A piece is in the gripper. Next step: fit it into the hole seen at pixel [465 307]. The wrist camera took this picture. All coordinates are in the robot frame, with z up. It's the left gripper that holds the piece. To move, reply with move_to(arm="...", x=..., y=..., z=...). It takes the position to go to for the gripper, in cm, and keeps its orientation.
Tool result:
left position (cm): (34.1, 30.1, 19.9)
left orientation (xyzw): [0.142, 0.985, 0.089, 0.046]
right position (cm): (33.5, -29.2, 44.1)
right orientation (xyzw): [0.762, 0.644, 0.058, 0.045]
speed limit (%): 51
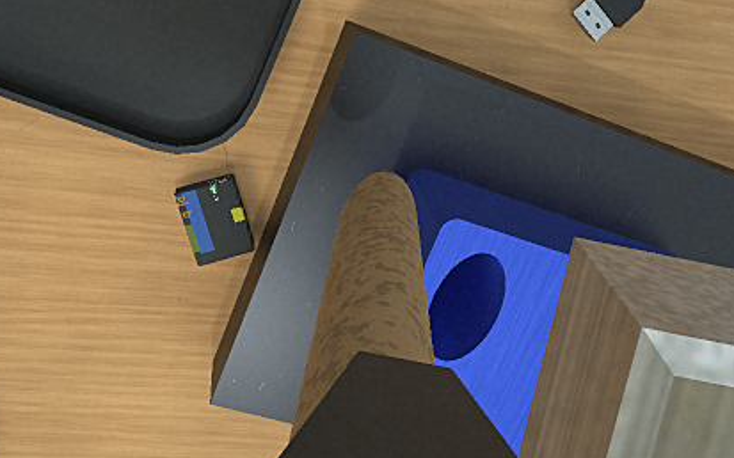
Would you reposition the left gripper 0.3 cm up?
move_to(arm="left", x=34.1, y=30.1, z=20.2)
